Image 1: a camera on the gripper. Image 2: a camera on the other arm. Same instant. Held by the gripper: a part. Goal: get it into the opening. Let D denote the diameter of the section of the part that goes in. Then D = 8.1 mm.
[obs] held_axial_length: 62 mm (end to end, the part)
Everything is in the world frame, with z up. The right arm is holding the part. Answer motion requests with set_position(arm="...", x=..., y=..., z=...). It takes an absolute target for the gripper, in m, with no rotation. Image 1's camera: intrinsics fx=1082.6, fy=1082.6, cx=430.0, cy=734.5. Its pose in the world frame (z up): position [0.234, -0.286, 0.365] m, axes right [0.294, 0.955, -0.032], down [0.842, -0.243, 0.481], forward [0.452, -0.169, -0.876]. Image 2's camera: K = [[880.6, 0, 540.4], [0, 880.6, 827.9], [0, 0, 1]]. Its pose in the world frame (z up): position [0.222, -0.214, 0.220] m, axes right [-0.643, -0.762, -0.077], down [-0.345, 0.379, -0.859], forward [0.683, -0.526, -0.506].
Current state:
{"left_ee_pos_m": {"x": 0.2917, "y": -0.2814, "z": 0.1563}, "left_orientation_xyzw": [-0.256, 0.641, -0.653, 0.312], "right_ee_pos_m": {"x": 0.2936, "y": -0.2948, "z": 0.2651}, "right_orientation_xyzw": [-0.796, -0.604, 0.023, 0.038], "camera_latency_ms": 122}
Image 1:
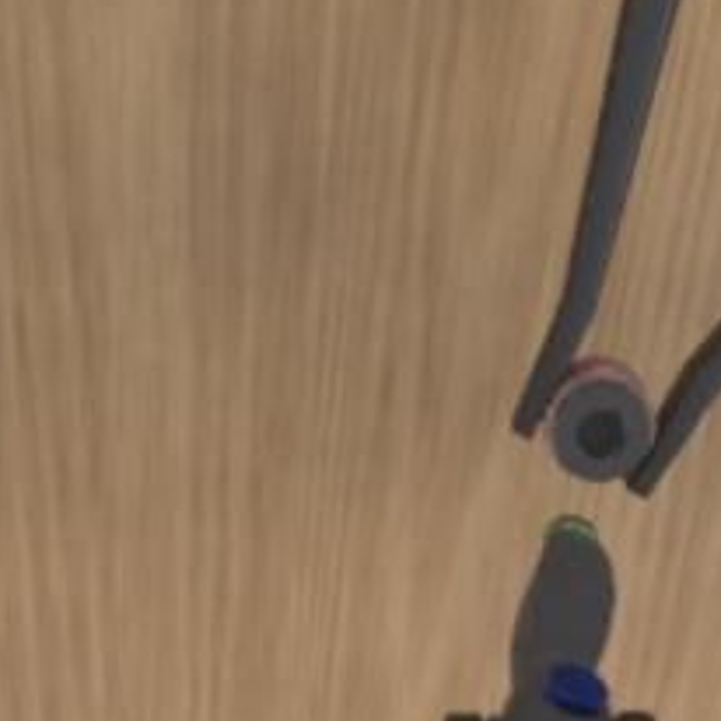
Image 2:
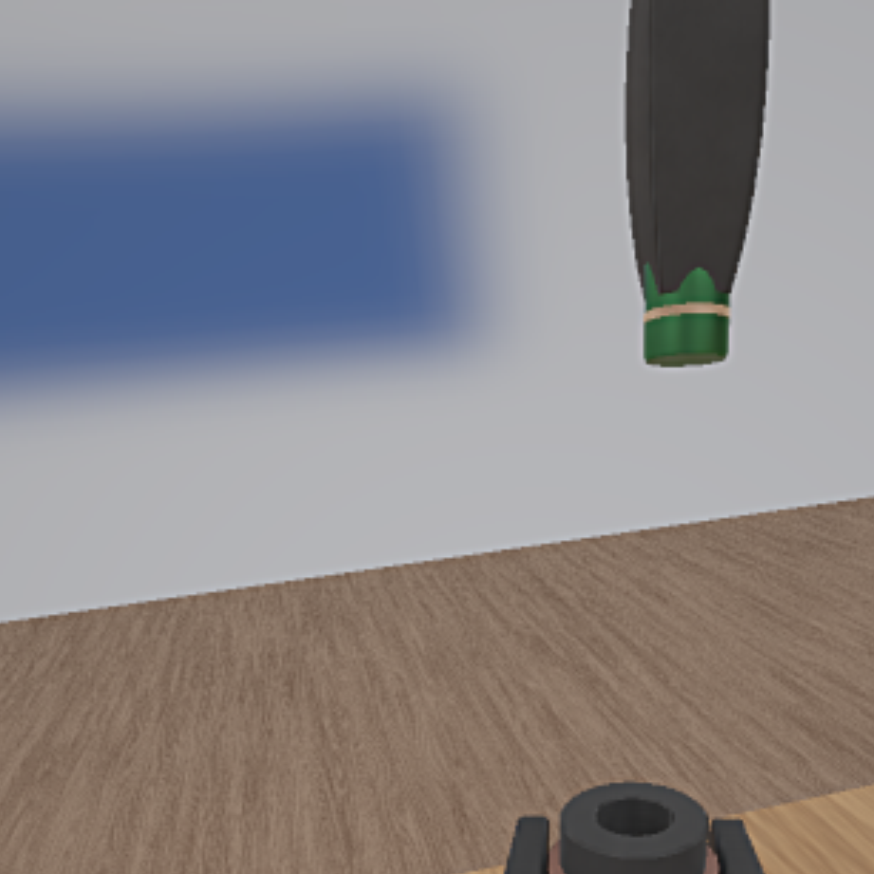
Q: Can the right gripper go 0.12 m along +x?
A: set_position(arm="right", x=0.4136, y=-0.2948, z=0.2651)
